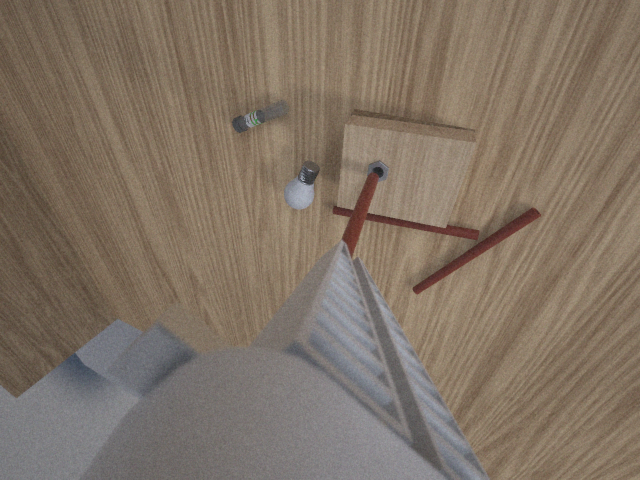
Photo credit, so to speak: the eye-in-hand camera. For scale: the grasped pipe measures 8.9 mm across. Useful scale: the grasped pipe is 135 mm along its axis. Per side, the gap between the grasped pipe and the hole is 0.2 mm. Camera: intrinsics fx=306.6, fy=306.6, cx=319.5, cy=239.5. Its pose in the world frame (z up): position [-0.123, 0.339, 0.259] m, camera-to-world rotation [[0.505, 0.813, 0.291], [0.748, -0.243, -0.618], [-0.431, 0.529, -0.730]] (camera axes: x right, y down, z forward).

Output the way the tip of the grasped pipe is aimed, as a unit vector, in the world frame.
[-0.09, -0.13, -0.99]
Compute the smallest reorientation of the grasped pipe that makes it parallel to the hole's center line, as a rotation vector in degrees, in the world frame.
[0, 0, 0]
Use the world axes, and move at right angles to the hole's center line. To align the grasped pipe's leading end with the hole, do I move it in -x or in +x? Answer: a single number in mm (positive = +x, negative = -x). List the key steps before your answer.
Move right ≈ 1.8 mm, along [0.73, 0.67, -0.15]
Move away from the camera ≈ -2.7 mm, along [0.68, -0.73, 0.03]
x: 1.8 × 0.73 + -2.7 × 0.68 = -0.5 mm
So: -0.5
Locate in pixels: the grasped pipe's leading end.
(373, 178)
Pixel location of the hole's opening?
(377, 172)
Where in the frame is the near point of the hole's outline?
(379, 167)
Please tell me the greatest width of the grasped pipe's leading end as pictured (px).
12 px
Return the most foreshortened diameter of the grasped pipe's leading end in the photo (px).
11 px
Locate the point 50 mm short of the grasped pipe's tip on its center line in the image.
(361, 209)
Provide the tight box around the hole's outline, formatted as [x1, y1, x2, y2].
[371, 166, 383, 178]
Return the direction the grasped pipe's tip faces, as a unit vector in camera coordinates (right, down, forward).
[0.29, -0.56, 0.78]
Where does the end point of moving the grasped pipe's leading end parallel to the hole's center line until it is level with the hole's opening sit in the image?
(374, 174)
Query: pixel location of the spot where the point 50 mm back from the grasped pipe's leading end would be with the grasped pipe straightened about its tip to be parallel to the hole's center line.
(360, 210)
